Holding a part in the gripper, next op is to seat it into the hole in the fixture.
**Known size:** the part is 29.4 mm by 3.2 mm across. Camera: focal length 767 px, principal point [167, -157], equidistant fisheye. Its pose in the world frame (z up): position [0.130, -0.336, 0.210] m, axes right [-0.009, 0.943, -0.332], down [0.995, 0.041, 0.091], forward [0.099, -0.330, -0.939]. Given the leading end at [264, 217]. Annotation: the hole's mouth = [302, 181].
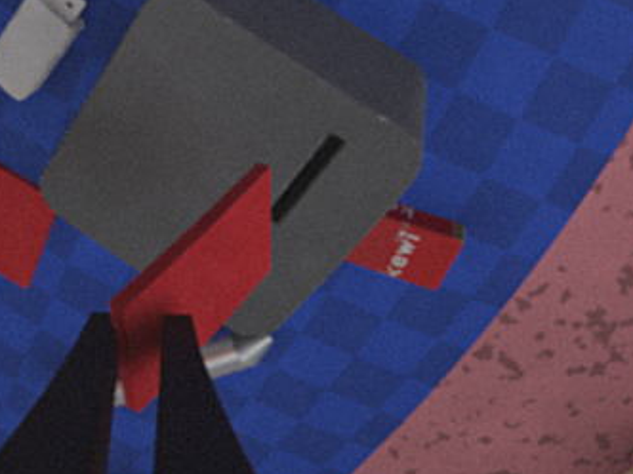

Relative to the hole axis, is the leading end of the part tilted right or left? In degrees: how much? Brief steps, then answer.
Leading end at [264, 217]
30 mm back along its center line: [186, 300]
If it were straight, that would be at [227, 300]
The difference has a component of 38.0 px left
At about 5.33 px/mm, that's 38.0 / 5.33 = 7.1 mm
Its tail end leans asin(7.1 / 30) = 14° that way, so its leading end points right
Answer: Right, 14°
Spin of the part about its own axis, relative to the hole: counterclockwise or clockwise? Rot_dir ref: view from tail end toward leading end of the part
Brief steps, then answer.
Across its leading end, its midline runs from [258, 215] to [271, 219]
Matched to the hole, that would run from [259, 213] to [270, 222]
So it's rolled about 31° counterclockwise
Answer: Counterclockwise
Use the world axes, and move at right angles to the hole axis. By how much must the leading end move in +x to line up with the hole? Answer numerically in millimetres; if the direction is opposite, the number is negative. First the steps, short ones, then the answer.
Move right ≈ 4.9 mm, along [0.25, 0.97, 0.00]
Move away from the camera ≈ 2.1 mm, along [0.97, -0.25, 0.00]
x: 4.9 × 0.25 + 2.1 × 0.97 = 3.3 mm
Answer: 3.3
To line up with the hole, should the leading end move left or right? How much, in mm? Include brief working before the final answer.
Leading end at [264, 217], hole at [302, 181]
Gap along the axis ≈ 23.2 mm
Pushed straight in, it lands at [285, 168]
Its miss has a component of 20.0 px left
Scale that way ≈ 4.07 px/mm
Offset = 20.0 / 4.07 = 4.9 mm
Answer: Right, 4.9 mm
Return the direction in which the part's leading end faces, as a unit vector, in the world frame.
[-0.10, 0.27, -0.96]
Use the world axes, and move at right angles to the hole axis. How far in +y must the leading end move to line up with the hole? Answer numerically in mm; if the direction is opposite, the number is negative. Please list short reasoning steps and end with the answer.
Move right ≈ 4.9 mm, along [0.25, 0.97, 0.00]
Move away from the camera ≈ 2.1 mm, along [0.97, -0.25, 0.00]
y: 4.9 × 0.97 + 2.1 × -0.25 = 4.2 mm
Answer: 4.2
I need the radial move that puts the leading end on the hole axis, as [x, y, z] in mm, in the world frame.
[3.2, 4.3, 0.0]
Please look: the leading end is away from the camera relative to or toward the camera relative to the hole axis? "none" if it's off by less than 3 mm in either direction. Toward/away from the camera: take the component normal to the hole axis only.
none
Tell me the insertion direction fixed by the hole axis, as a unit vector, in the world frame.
[0.00, 0.00, -1.00]
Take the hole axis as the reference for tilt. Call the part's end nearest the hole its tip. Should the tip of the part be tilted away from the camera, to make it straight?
Yes
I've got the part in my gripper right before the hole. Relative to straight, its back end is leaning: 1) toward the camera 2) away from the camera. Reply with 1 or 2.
2
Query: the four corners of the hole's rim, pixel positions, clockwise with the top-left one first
[329, 133], [343, 142], [276, 225], [262, 217]
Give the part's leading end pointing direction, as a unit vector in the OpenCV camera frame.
[0.58, -0.18, 0.80]
